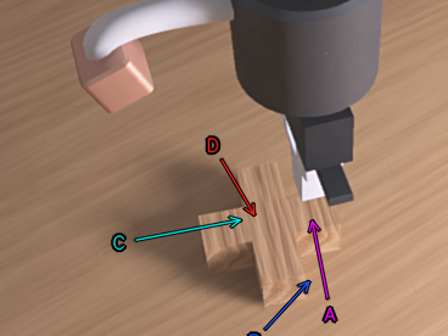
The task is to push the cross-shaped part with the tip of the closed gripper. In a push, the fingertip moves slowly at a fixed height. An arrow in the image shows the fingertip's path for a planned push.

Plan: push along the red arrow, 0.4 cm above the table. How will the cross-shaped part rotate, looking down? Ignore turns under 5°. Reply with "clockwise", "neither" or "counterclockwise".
neither
